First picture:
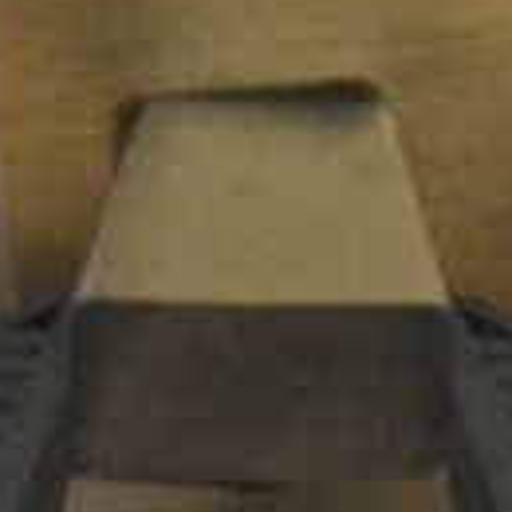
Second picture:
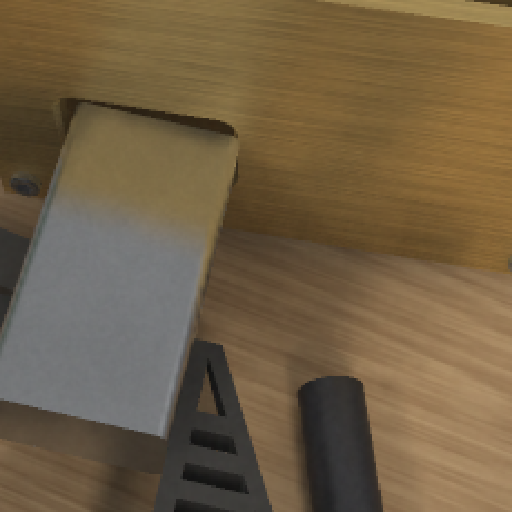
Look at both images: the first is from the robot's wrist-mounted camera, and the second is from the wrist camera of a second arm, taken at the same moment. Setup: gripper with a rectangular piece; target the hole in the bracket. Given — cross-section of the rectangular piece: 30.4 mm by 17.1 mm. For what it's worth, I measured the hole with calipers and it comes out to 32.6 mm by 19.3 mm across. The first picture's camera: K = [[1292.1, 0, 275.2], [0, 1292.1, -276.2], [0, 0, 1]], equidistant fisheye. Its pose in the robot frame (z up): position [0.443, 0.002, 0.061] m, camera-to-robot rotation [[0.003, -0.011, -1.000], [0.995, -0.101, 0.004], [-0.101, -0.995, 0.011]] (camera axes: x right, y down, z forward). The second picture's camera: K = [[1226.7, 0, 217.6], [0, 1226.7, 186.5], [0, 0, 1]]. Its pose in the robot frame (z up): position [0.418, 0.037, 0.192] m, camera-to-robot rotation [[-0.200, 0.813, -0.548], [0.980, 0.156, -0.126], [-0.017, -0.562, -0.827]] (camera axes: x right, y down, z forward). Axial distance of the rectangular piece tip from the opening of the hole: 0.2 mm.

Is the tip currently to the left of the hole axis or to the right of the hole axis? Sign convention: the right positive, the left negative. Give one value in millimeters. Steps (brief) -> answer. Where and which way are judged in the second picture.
Tip at (155, 146), hole at (147, 143)
Gap along the axis ≈ 0.2 mm
Pushed straight in, it lands at (156, 145)
Its miss has a component of 9.1 px to the right
Scale that way ≈ 5.41 px/mm
Offset = 9.1 / 5.41 = 1.7 mm
Final answer: 1.7
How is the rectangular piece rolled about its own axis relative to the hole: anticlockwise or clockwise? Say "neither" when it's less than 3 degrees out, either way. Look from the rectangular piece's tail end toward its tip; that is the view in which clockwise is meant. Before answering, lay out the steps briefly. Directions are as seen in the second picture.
Across its tip, its midline runs from (76, 128) to (235, 164)
Matched to the hole, that would run from (76, 133) to (236, 158)
So it's rolled about 7° clockwise
Final answer: Clockwise
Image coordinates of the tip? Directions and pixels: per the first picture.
(264, 168)
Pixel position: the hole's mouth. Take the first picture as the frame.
(250, 168)
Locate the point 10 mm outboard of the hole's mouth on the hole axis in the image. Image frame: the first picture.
(249, 196)
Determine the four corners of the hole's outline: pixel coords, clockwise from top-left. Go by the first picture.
(109, 105), (376, 81), (389, 226), (129, 249)
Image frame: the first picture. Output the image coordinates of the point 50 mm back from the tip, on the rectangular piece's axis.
(261, 351)
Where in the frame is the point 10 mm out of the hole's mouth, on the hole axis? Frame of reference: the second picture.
(134, 187)
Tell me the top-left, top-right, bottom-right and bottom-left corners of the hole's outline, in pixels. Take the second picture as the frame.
(55, 98), (232, 125), (233, 186), (68, 160)
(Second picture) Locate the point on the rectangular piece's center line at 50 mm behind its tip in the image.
(85, 390)
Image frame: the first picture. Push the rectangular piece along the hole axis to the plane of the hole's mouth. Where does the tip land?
(264, 167)
